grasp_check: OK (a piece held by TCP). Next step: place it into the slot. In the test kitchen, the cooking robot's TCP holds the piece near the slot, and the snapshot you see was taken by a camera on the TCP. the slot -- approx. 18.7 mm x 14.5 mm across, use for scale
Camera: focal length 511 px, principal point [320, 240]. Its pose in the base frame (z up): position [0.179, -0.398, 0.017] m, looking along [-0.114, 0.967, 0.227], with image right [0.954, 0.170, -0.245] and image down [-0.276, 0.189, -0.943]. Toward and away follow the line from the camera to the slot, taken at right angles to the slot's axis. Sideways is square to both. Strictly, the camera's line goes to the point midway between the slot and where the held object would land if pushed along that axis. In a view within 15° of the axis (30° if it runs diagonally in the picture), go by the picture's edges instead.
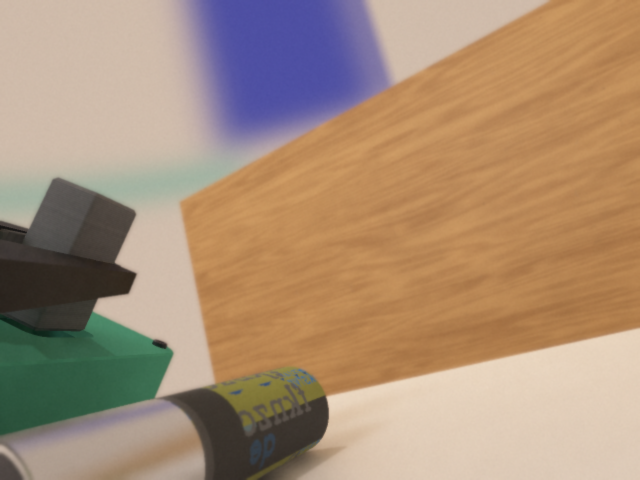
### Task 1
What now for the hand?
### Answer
It's lined up and straight, so push it straight in.

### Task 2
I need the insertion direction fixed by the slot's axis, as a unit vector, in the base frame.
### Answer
[-0.60, 0.00, -0.80]

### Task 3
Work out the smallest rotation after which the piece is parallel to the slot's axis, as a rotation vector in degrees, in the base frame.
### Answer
[0, 0, 0]

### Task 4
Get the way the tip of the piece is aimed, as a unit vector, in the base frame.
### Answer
[-0.60, 0.00, -0.80]
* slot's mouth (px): [39, 322]
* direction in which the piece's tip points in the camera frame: [-0.37, 0.92, -0.11]

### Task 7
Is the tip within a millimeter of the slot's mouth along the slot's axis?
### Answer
yes
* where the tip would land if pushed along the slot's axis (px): [38, 322]
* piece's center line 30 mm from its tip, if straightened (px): [93, 204]
